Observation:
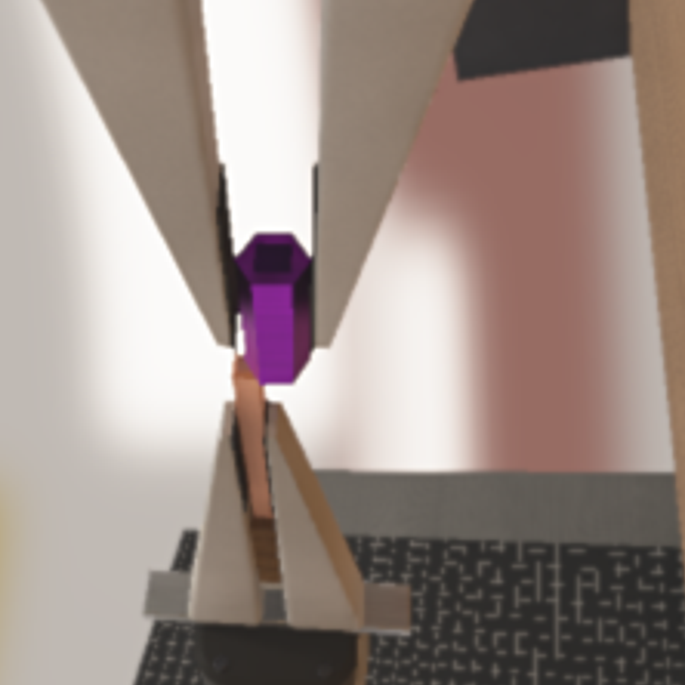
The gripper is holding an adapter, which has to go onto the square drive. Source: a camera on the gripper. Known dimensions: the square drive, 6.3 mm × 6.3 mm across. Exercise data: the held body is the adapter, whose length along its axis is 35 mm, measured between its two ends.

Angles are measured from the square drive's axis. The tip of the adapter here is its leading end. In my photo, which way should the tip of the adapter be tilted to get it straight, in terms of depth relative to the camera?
Toward the camera
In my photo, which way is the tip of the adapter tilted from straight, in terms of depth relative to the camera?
Away from the camera
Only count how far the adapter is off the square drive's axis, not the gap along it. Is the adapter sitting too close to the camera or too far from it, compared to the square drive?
Too close
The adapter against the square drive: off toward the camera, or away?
toward the camera
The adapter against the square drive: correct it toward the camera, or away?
away
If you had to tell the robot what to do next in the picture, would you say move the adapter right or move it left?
I'd say move it left.
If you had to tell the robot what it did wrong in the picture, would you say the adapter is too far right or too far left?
I'd say it's too far right.
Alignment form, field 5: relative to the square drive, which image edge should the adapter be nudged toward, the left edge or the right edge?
Left edge
